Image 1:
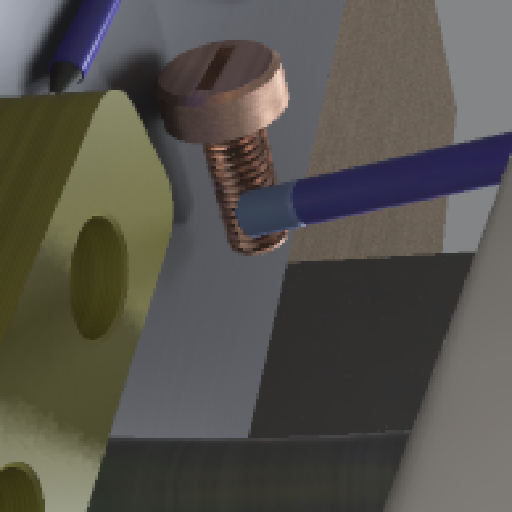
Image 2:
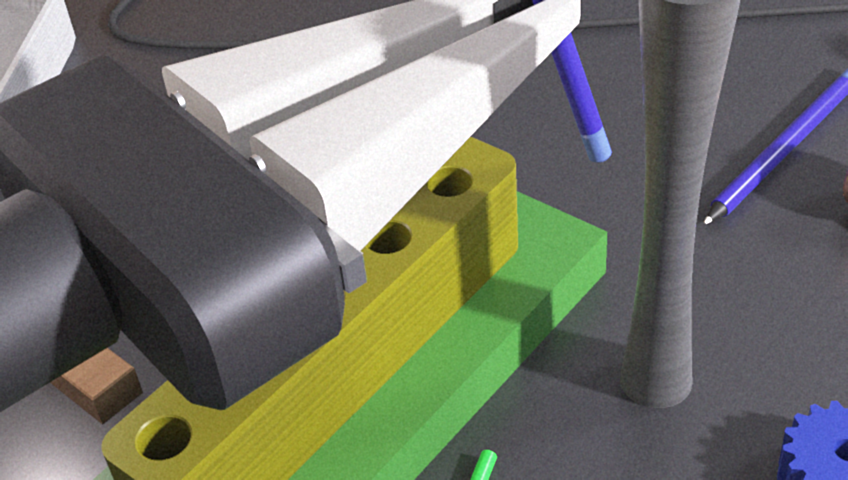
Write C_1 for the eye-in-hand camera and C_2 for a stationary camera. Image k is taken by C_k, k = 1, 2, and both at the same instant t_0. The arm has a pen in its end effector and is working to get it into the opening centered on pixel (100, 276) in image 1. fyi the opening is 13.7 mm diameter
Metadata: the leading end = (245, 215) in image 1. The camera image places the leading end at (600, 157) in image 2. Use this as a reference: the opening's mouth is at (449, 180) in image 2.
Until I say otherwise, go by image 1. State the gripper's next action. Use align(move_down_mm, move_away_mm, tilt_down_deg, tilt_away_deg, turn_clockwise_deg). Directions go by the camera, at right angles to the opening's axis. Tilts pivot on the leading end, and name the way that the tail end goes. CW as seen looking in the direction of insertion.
align(6.8, -46.2, 7, 17, 0)
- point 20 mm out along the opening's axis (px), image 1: (275, 266)
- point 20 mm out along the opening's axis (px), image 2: (445, 129)
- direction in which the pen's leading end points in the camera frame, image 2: [0.36, 0.76, 0.54]
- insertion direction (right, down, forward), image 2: [0.07, 0.72, 0.69]
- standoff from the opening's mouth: 1.0 mm
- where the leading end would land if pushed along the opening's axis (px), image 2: (600, 160)
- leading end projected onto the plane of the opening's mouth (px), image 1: (239, 215)

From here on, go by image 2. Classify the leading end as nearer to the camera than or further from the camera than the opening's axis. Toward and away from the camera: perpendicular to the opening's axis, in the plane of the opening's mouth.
further

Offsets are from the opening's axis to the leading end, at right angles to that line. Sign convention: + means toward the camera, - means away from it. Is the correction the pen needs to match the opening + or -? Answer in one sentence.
The correction is +.
